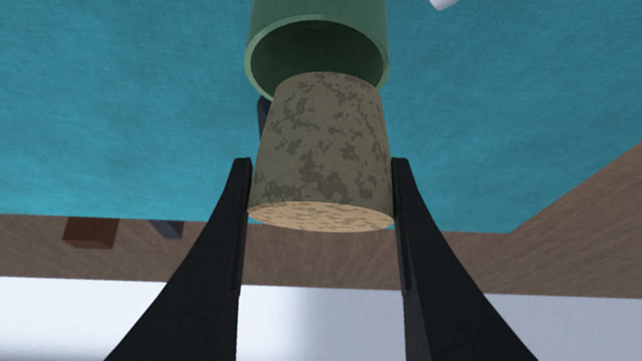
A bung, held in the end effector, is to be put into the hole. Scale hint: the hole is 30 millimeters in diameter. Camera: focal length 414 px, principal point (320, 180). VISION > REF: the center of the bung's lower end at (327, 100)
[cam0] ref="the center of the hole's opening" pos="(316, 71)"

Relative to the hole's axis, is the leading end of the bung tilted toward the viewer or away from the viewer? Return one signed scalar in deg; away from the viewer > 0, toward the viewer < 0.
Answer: -9.1

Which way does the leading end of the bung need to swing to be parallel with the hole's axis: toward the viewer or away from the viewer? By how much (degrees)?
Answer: 9.1° away

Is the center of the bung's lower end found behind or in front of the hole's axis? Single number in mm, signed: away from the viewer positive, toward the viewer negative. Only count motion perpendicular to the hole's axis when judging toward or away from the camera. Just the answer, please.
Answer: 4.9

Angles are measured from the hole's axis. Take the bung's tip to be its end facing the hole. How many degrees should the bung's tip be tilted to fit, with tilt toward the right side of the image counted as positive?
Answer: -2.1°

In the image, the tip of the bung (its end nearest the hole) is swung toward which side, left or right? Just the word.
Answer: right
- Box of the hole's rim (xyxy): [250, 19, 383, 110]
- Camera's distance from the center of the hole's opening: 9.7 cm
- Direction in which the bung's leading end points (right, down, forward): [0.06, -0.96, 0.28]
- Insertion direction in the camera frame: [0.02, -0.90, 0.43]
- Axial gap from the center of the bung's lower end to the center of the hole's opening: 4.3 mm
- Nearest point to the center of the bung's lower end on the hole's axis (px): (316, 86)
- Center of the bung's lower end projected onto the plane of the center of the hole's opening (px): (328, 85)
